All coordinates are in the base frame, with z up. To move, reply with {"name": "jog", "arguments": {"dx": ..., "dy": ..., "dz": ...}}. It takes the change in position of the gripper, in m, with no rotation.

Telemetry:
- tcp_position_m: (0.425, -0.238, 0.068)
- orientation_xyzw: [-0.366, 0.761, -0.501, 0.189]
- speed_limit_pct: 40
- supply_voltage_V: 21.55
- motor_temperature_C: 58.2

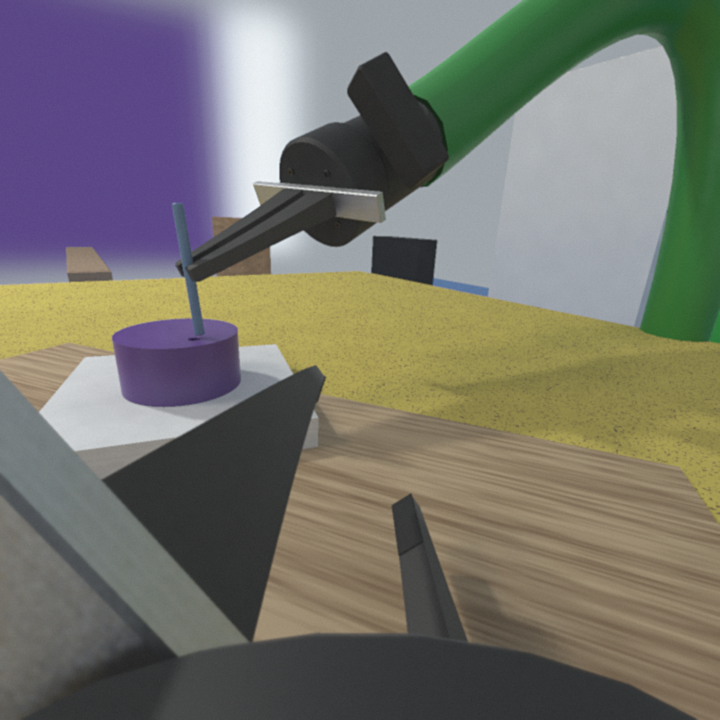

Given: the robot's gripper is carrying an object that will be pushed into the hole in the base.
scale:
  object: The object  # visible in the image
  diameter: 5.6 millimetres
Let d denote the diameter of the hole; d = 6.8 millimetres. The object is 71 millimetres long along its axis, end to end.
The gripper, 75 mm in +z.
{"name": "jog", "arguments": {"dx": 0.000, "dy": 0.000, "dz": 0.075}}
